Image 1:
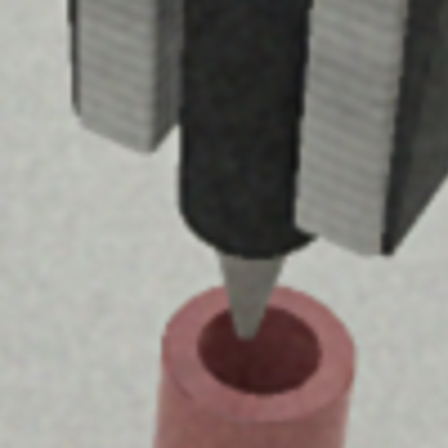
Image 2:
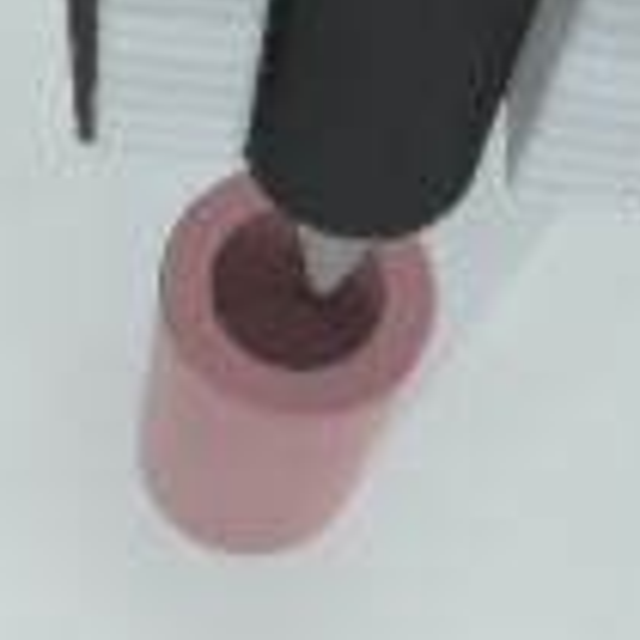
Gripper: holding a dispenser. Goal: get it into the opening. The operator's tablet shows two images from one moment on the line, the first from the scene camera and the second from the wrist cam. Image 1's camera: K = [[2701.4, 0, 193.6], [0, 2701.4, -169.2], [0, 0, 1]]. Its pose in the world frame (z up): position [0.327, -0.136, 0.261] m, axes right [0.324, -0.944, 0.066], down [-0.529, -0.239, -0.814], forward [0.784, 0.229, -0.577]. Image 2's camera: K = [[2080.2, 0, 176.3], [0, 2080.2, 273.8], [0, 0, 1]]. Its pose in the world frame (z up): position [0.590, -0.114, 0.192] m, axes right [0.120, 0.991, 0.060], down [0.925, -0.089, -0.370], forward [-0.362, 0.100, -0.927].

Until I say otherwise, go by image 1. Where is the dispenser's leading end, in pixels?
(246, 331)
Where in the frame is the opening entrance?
(259, 348)
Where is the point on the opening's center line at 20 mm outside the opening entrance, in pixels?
(274, 216)
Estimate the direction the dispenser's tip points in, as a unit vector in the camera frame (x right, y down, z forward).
[-0.03, 0.76, 0.65]
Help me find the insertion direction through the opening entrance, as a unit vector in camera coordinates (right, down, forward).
[-0.07, 0.81, 0.58]
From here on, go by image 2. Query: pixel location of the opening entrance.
(298, 287)
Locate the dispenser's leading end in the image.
(323, 279)
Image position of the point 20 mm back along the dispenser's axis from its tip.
(357, 146)
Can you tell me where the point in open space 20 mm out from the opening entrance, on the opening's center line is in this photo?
(331, 181)
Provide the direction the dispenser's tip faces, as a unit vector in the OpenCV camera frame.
[-0.05, 0.46, 0.89]
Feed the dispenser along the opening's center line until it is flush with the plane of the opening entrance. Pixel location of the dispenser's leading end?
(320, 288)
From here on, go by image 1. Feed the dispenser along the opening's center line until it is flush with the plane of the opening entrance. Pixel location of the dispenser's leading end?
(245, 343)
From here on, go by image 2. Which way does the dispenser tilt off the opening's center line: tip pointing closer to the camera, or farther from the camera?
closer
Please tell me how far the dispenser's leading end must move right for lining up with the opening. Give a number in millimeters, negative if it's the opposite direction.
-1.7
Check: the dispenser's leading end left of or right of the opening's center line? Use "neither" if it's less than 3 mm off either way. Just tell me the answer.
neither
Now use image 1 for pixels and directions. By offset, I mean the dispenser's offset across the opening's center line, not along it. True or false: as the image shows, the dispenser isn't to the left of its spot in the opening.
False
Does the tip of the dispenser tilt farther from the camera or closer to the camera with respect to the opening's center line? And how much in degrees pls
5° farther
